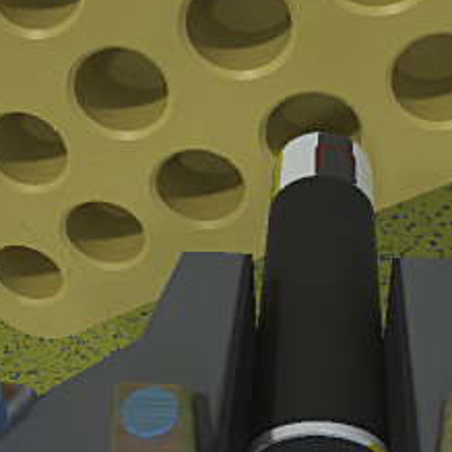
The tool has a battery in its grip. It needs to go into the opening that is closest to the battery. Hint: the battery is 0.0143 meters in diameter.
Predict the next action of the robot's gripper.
Shift the battery 1.7 mm left and 5.6 mm to the far side. Then slide it straight in.
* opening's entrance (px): (313, 138)
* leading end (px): (322, 171)
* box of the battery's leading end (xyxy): [274, 131, 370, 209]
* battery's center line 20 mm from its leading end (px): (320, 263)
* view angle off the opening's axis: 34°
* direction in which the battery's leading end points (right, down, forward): [0.00, -0.70, 0.71]
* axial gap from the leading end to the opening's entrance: 16.9 mm
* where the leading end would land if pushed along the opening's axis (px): (324, 110)
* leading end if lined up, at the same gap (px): (310, 200)
